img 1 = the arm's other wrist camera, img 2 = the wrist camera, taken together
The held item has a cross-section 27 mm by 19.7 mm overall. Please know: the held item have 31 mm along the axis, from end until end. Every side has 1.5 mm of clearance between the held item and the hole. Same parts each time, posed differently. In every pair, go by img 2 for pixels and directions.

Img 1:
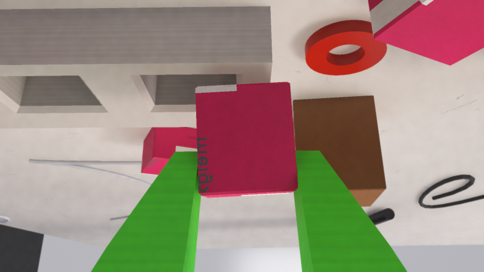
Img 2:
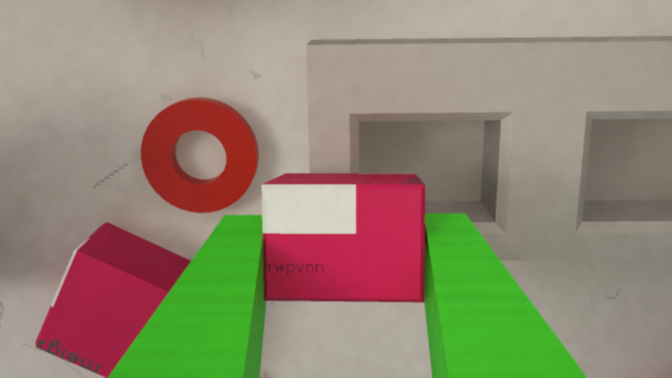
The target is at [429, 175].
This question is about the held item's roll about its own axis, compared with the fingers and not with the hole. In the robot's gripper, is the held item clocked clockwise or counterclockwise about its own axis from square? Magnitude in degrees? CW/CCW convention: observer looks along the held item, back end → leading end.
0°

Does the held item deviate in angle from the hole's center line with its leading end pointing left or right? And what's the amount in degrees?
0°

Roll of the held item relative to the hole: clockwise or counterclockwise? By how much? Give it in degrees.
0°

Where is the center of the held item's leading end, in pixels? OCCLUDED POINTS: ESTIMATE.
[350, 219]

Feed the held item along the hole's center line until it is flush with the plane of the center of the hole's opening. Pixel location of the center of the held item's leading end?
[349, 213]

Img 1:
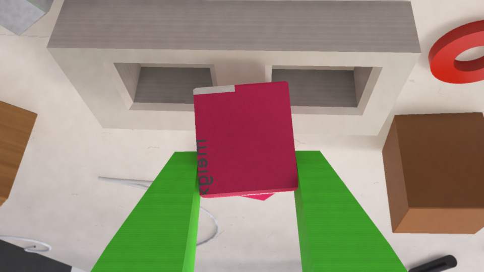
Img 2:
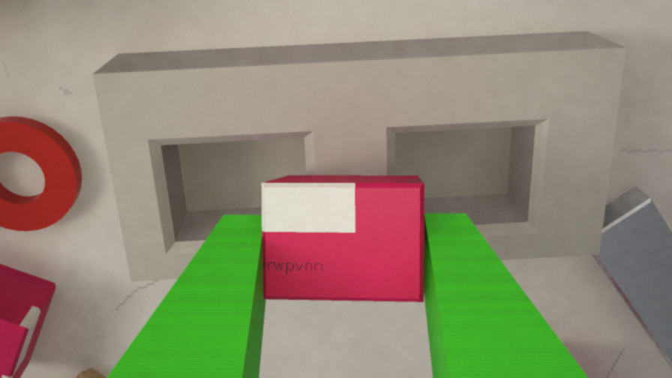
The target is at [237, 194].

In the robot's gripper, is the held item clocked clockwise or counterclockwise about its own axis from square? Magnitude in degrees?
0°

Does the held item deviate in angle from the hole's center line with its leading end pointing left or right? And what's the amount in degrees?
8° right

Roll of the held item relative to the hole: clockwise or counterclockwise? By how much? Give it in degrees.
2° clockwise

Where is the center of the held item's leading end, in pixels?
[352, 221]

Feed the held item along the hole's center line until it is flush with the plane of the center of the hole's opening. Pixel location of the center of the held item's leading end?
[351, 212]

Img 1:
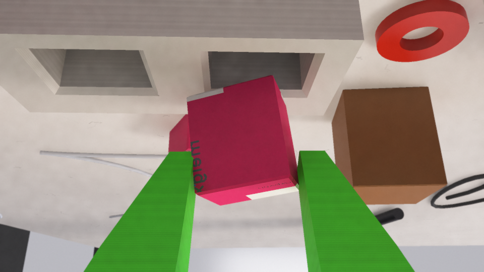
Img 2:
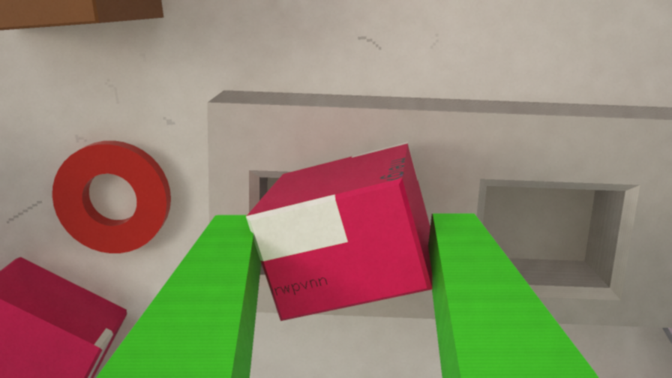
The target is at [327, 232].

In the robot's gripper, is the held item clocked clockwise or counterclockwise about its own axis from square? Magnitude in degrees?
16° counterclockwise

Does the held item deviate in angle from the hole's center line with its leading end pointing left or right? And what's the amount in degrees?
7° right

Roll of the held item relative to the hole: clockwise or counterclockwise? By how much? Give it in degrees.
18° counterclockwise

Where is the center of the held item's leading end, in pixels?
[357, 201]

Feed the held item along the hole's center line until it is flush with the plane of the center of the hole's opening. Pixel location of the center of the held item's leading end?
[357, 197]

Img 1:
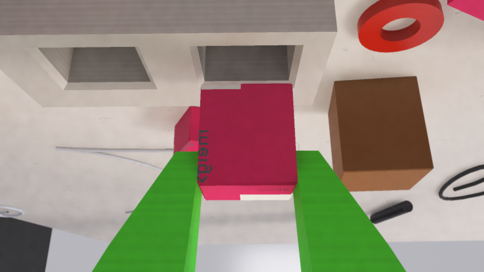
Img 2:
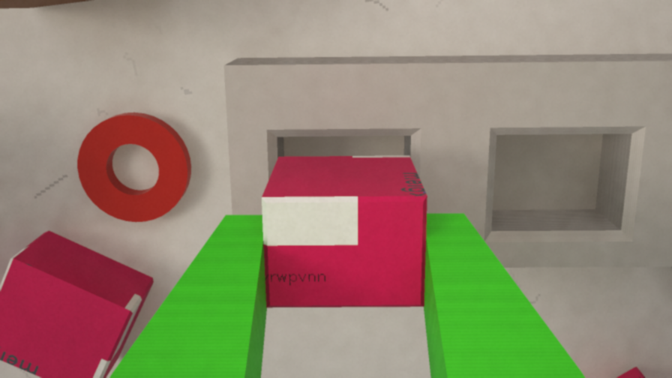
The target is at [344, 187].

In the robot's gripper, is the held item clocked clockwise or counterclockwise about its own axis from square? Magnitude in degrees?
0°

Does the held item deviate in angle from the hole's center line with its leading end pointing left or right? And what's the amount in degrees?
0°

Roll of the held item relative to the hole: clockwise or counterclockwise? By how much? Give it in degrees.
0°

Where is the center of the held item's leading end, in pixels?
[344, 200]

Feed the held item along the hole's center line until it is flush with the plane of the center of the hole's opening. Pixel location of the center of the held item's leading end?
[344, 187]
